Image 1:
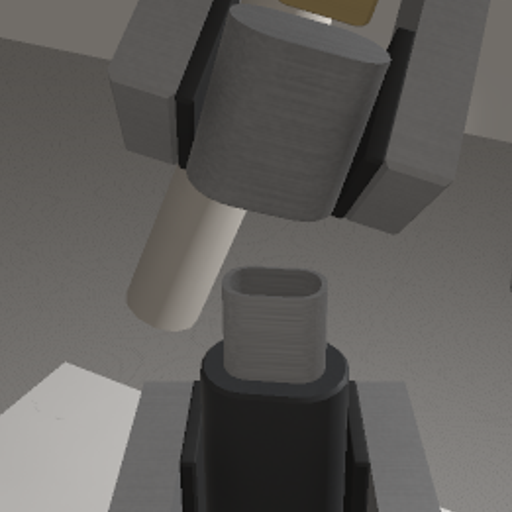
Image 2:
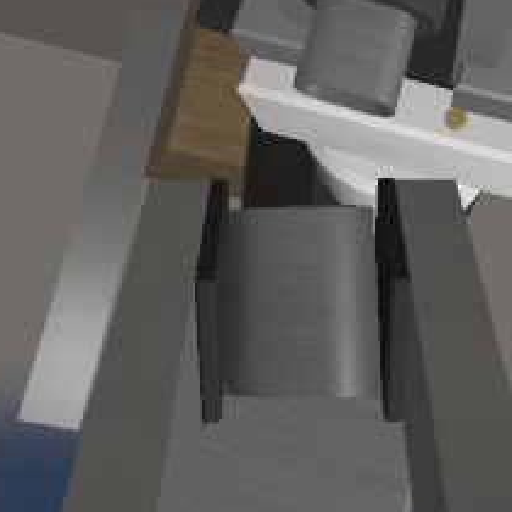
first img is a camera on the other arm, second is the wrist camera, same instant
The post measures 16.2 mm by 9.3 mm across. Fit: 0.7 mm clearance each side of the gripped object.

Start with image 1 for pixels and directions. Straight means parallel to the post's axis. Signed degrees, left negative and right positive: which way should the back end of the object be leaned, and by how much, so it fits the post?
-17°

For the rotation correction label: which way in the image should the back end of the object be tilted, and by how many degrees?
Left, 17°

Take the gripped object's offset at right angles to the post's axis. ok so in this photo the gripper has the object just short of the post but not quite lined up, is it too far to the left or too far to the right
too far to the left

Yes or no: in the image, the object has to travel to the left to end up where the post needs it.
No

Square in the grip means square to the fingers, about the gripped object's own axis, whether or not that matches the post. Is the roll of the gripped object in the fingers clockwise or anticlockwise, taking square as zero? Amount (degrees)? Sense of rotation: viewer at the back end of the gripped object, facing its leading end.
12° anticlockwise

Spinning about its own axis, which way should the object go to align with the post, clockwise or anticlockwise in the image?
It should go clockwise.

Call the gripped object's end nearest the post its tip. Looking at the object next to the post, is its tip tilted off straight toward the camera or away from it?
Its tip is tilted off away from the camera.

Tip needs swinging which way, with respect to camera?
Toward the camera.

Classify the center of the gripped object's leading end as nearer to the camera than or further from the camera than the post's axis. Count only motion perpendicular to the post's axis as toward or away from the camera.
Nearer

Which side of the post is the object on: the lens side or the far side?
the lens side
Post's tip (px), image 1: (274, 281)
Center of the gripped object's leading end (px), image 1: (260, 188)
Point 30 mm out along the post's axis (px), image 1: (274, 90)
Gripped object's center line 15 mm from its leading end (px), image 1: (291, 91)
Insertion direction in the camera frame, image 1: [0.00, 0.94, 0.33]
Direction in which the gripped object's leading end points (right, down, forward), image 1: [-0.29, 0.87, 0.41]
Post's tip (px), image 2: (343, 99)
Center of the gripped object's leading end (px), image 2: (301, 209)
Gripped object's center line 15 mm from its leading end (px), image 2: (302, 322)
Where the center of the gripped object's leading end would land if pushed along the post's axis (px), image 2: (331, 100)
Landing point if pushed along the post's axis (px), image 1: (260, 291)

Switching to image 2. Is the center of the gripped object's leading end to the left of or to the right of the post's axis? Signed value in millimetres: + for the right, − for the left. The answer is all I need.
-1.6

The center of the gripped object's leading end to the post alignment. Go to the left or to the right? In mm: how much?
1.6 mm right
